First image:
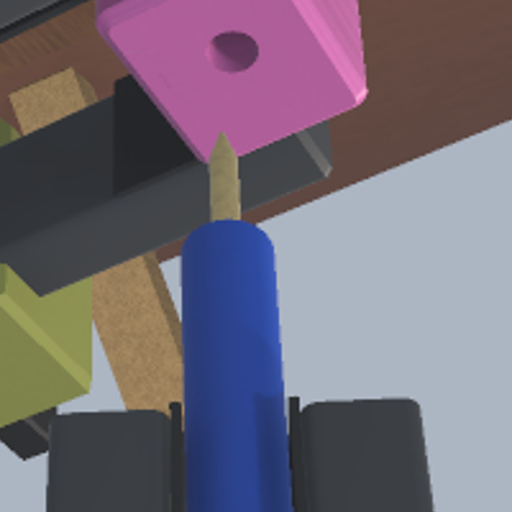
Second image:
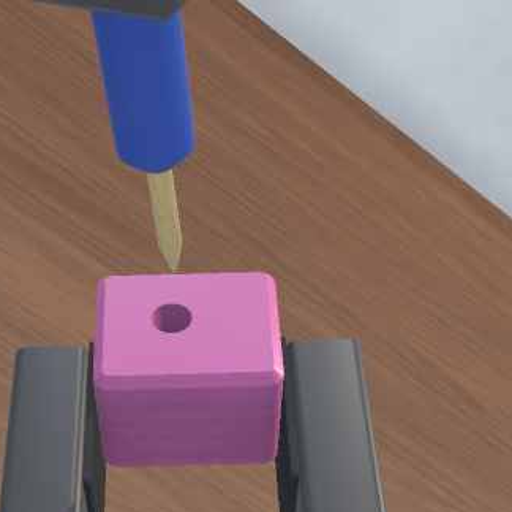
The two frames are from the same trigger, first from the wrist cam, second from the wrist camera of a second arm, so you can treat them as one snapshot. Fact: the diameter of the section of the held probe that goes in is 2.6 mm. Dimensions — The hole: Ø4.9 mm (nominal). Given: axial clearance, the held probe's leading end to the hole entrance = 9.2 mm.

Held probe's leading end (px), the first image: x=221, y=133
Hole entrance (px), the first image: x=232, y=52
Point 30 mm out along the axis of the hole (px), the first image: x=244, y=296
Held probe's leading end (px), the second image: x=174, y=271
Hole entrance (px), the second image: x=171, y=318
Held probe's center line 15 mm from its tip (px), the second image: x=157, y=157
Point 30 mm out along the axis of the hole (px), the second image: x=162, y=100
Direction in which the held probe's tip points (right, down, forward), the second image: [0.11, 0.64, 0.76]
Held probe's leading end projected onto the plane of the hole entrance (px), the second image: x=176, y=328
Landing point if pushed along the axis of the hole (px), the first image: x=219, y=63
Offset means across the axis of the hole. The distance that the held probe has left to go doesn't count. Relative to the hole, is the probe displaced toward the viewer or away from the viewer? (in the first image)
Away from the viewer
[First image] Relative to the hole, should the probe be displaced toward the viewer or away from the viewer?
Toward the viewer
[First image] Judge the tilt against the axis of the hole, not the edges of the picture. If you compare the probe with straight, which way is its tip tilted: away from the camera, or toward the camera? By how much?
Away from the camera, 5.7 degrees
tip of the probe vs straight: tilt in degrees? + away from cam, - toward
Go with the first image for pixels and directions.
+5.7°
